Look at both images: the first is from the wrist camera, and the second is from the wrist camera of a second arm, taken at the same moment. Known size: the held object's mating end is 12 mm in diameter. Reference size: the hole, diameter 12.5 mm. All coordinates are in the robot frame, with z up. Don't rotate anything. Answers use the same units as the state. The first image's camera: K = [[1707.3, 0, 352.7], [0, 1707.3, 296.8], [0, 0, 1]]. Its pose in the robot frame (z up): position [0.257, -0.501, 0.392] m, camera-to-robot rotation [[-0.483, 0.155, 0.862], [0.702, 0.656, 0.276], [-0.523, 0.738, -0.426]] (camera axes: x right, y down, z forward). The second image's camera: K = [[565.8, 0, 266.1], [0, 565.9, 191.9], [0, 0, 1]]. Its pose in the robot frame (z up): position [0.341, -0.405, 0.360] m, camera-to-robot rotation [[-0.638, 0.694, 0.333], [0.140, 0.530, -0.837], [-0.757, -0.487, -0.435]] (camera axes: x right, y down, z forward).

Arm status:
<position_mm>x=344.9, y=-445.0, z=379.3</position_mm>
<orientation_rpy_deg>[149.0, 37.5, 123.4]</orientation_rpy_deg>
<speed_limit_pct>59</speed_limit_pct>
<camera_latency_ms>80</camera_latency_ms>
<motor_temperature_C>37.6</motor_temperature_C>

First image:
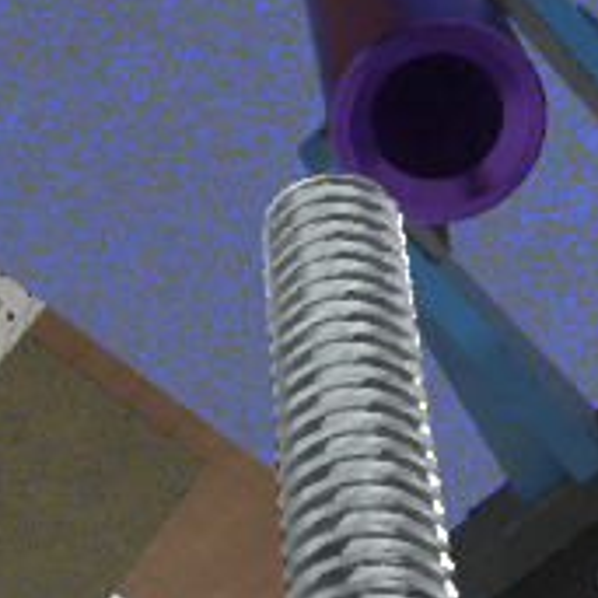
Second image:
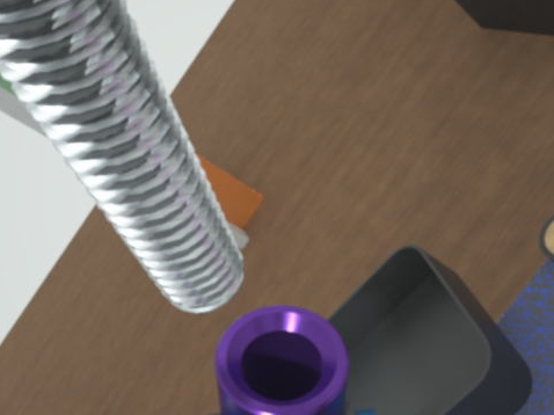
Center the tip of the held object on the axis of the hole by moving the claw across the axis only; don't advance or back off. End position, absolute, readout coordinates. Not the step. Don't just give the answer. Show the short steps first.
Now at x=344.9, y=-445.0, z=379.3
Move by x=-6.3, y=5.1, z=-7.8
x: 344.9 - 6.3 = 338.6
y: -445.0 + 5.1 = -439.9
z: 379.3 - 7.8 = 371.5
Answer: x=338.6, y=-439.9, z=371.5
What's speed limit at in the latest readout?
59%
